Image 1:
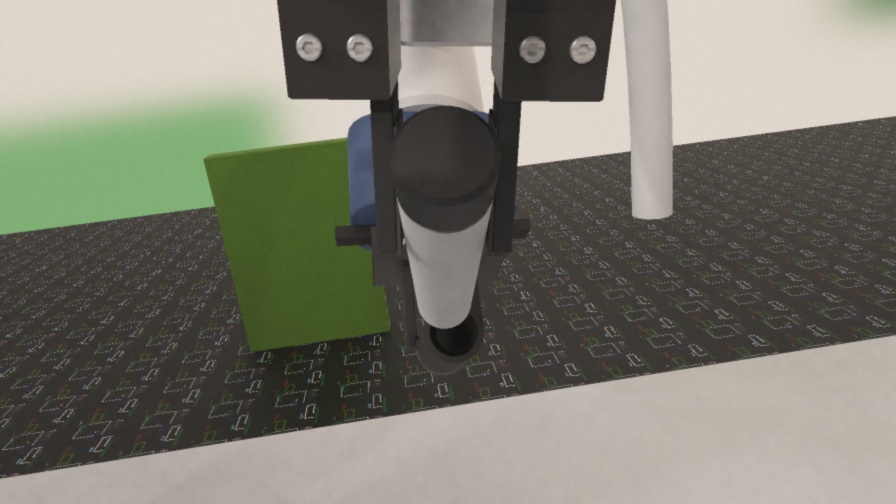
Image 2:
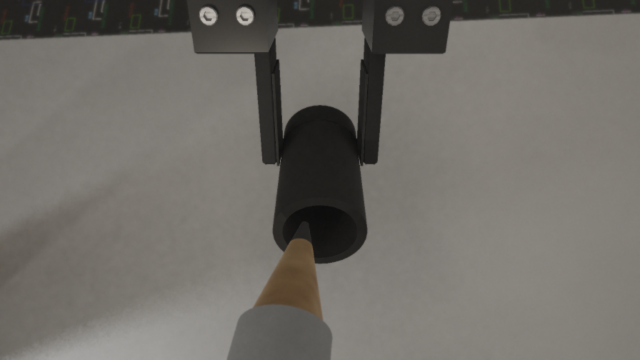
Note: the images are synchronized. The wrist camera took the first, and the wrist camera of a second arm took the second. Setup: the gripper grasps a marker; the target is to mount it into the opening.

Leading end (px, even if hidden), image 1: (444, 318)
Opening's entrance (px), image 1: (453, 332)
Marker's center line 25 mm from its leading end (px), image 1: (444, 304)
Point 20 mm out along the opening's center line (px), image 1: (461, 321)
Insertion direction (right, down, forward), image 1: [-0.11, 0.30, 0.95]
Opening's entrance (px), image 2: (319, 232)
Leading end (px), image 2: (304, 224)
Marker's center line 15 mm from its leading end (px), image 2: (295, 275)
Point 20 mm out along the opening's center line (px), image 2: (319, 303)
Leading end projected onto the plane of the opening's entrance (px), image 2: (305, 217)
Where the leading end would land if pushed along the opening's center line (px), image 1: (443, 319)
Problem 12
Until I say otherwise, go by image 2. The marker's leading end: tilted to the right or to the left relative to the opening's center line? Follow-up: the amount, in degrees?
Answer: 6.1° right
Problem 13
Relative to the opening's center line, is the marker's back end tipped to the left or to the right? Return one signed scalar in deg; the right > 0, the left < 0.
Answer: -6.1
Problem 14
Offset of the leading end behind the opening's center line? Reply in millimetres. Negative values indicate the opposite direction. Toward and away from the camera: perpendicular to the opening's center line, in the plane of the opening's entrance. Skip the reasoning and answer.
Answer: -5.0
